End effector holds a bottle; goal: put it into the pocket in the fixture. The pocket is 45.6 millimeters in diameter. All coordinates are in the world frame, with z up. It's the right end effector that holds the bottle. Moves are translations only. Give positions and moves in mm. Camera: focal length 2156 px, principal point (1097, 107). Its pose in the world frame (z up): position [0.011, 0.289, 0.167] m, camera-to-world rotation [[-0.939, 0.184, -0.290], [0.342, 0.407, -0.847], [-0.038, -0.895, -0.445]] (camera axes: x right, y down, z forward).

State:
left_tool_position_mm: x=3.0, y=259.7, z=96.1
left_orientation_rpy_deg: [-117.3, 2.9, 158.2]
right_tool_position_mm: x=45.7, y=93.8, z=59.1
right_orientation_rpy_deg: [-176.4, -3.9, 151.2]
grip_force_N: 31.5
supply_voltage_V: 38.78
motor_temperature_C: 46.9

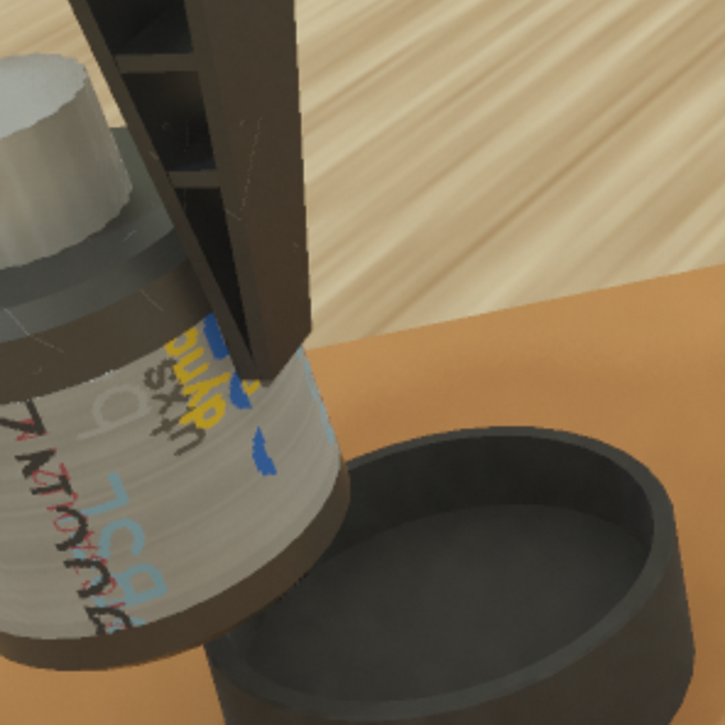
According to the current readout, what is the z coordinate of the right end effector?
59.1
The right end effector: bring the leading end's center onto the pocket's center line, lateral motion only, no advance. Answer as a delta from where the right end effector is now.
x=-24.8, y=-7.4, z=0.0
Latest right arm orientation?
[-176.4, -3.9, 151.2]
